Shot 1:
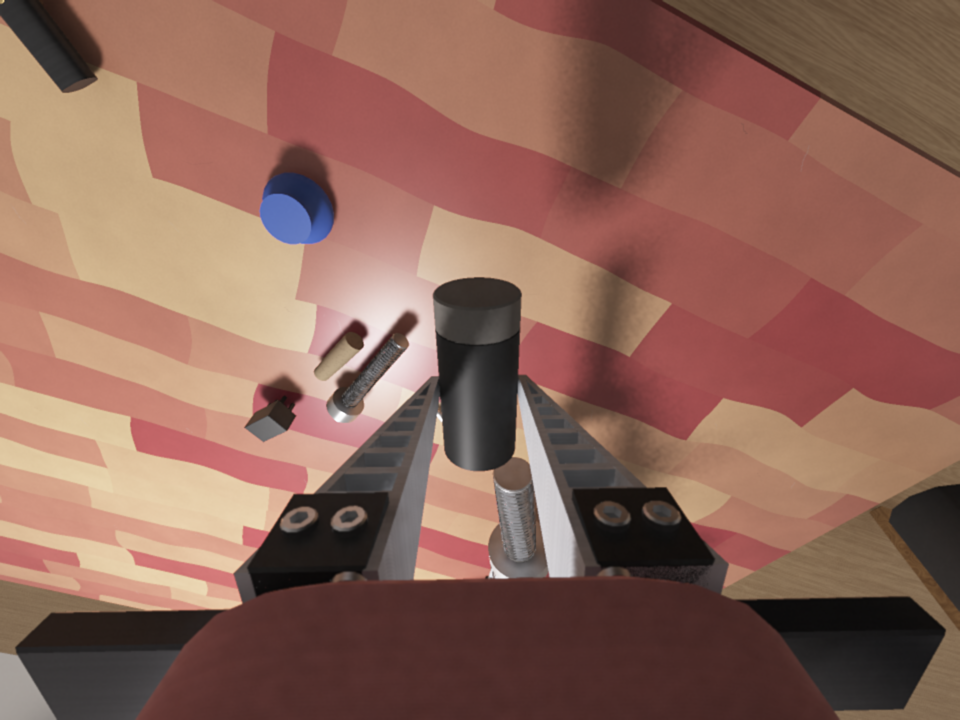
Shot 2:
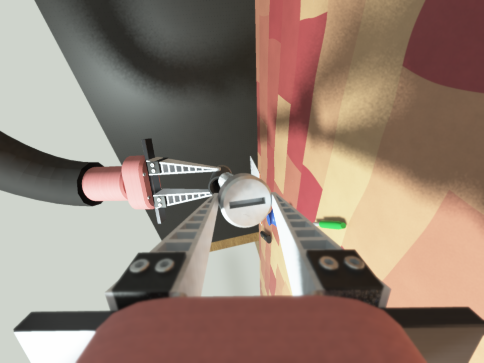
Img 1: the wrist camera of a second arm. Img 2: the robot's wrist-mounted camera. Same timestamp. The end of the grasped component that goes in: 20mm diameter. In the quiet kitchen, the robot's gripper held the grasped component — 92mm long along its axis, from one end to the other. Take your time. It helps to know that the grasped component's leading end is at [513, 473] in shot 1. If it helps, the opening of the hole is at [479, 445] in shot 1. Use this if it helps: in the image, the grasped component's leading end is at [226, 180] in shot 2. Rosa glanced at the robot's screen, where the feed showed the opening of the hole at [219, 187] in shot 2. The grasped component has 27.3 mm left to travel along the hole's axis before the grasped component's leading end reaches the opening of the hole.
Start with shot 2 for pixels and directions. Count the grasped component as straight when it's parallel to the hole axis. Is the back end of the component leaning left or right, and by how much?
Right, 10°
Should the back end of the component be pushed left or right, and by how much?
Left, 10°
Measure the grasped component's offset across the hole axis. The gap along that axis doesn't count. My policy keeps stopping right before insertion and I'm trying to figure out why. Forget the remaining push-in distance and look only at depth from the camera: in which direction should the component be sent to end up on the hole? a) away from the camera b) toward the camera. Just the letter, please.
a
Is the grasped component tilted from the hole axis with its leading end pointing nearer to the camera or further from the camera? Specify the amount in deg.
8° further
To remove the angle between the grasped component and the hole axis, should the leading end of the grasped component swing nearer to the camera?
yes
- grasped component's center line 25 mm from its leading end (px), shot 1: [515, 500]
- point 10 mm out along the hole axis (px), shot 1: [479, 463]
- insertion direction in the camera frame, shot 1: [-0.01, -0.87, -0.50]
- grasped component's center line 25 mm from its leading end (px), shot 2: [230, 184]
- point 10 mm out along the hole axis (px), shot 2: [219, 189]
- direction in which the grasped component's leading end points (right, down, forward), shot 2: [-0.23, -0.17, 0.96]
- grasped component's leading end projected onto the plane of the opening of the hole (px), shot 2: [227, 174]
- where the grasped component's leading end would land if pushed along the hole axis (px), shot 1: [514, 428]
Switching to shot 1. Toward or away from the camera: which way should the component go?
Toward the camera
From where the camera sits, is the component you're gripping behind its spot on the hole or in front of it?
Behind
